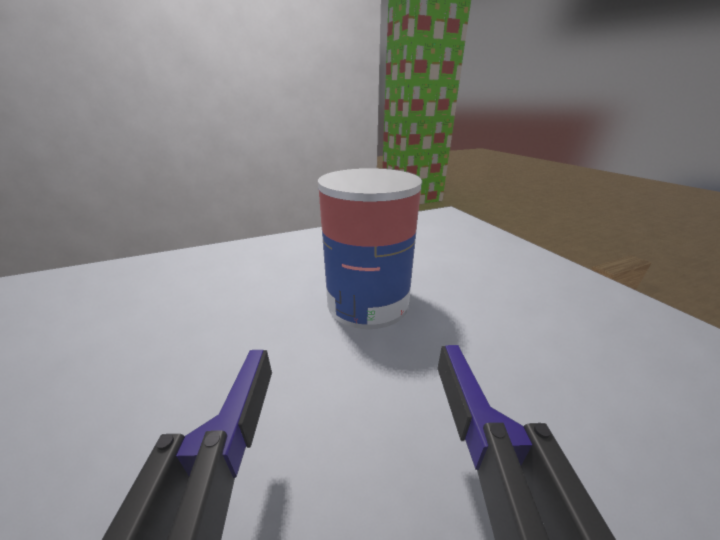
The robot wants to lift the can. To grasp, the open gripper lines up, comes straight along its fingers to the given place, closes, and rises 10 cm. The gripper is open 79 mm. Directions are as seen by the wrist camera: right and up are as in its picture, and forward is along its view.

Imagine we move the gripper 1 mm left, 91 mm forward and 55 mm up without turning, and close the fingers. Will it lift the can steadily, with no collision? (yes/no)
no
